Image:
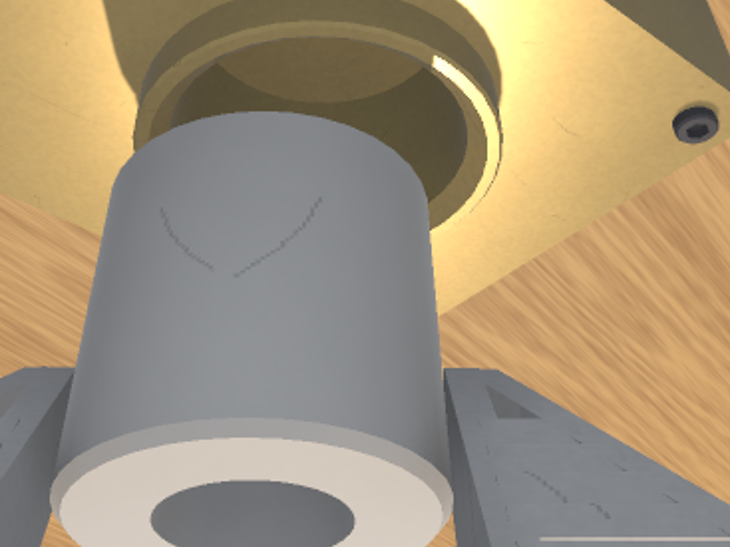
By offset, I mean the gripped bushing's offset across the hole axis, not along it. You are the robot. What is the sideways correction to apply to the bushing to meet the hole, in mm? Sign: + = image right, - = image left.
+4.9 mm
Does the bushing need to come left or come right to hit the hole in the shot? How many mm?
Right, 4.9 mm
